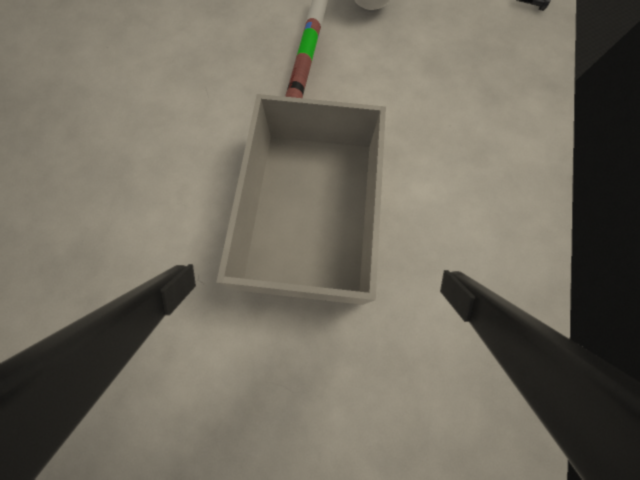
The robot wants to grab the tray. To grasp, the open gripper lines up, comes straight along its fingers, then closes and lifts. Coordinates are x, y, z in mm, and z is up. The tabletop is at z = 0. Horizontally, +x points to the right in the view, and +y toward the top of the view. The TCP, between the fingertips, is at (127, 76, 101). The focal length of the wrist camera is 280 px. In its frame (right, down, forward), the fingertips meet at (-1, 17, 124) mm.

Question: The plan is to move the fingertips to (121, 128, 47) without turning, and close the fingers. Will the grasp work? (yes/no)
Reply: yes
